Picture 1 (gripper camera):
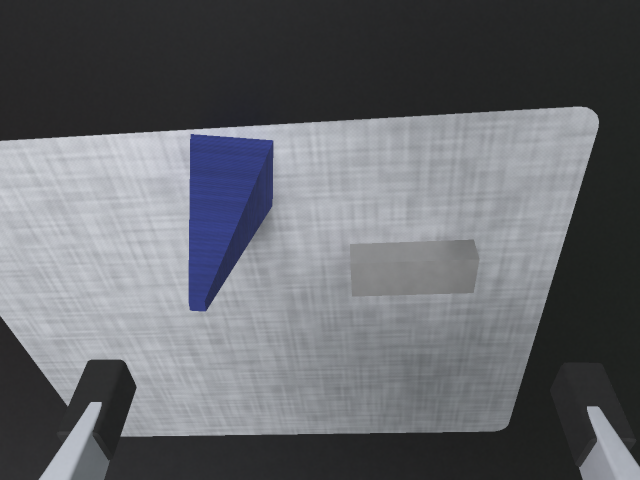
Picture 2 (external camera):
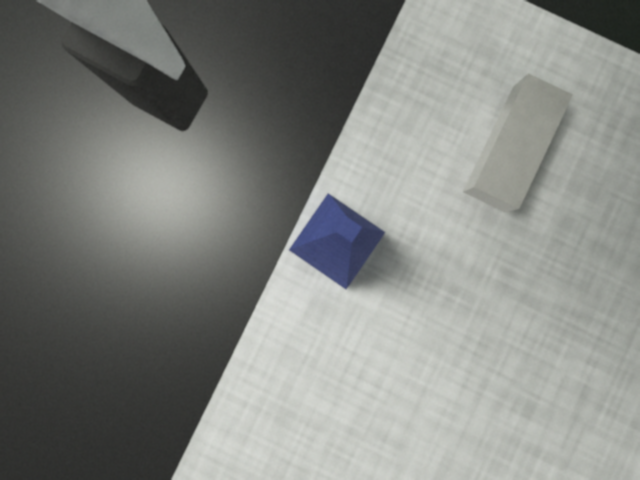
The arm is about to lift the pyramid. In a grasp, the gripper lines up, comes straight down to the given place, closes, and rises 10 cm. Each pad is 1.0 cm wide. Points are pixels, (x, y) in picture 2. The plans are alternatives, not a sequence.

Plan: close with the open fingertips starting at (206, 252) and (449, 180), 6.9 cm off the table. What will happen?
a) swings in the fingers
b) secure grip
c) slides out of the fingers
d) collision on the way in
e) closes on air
c

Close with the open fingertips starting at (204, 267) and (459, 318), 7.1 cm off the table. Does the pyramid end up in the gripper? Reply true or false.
false

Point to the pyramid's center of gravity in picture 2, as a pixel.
(339, 238)

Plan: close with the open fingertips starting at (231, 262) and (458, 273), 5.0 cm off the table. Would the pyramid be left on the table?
Yes

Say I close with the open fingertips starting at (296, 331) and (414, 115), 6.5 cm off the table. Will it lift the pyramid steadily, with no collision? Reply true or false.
true

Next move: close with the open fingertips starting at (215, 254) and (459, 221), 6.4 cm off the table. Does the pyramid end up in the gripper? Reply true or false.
true
